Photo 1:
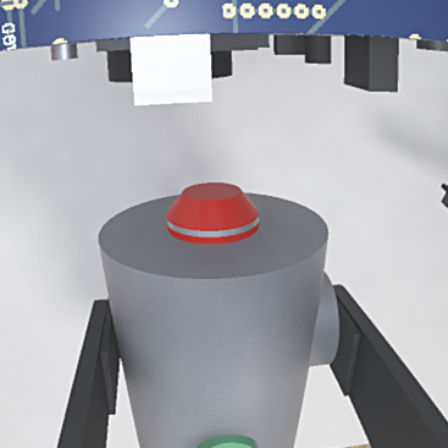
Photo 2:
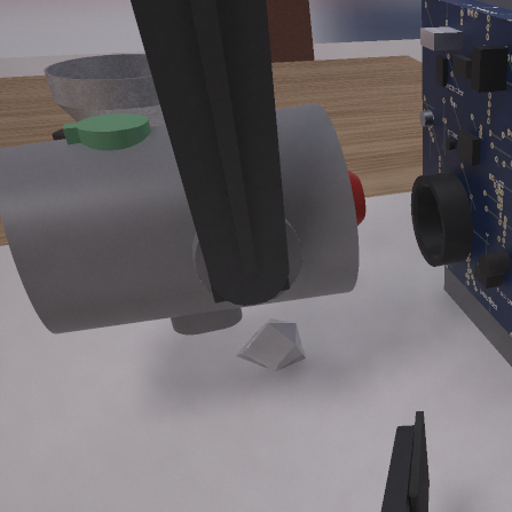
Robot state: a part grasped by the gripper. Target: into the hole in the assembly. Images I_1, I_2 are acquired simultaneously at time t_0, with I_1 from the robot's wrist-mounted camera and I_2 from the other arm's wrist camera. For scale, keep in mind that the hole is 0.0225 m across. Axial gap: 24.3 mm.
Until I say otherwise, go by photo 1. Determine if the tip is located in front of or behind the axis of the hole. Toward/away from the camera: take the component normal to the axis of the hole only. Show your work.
Photo 1: tip at (211, 190), hole at (170, 76)
Photo 2: tip at (358, 197), hole at (427, 221)
Let g be the gap along the axis, d the offset away from photo 1's camera, and s the offset to the right in photo 1
s ≈ 8.4 mm
In photo 1 it looks 25.2 mm out along the axis: 1.0 g - 0.07 d = 25.2
In photo 2 it looks -9.8 mm across the axis (down is positive): 0.93 d + 0.36 s = -9.8
Solving: g = 24.2 mm, d = -13.8 mm
Answer: In front
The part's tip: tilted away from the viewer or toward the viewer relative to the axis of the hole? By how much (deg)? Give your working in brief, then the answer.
Tip at (211, 190)
50 mm back along its center line: (216, 373)
If it were straight, that would be at (213, 374)
The difference has a component of 0.0 px away from the viewer
At about 2.31 px/mm, that's 0.0 / 2.31 = 0.0 mm
Its tail end leans asin(0.0 / 50) = 0° that way
Answer: 0°
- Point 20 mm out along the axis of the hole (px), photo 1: (174, 158)
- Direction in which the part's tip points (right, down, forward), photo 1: [-0.07, -0.93, -0.37]
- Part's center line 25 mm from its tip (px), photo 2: (270, 210)
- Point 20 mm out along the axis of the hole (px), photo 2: (367, 231)
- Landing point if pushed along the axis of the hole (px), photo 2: (436, 186)
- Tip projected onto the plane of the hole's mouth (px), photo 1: (208, 79)
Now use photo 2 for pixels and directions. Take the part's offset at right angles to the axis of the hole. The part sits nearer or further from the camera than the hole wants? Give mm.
Nearer, 12.6 mm.
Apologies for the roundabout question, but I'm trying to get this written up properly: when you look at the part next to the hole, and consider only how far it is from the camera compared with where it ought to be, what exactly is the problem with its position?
It's too close to the camera
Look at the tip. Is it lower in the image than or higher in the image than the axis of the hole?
Higher
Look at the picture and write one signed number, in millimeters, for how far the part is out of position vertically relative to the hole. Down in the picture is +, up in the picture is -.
-10.2 mm
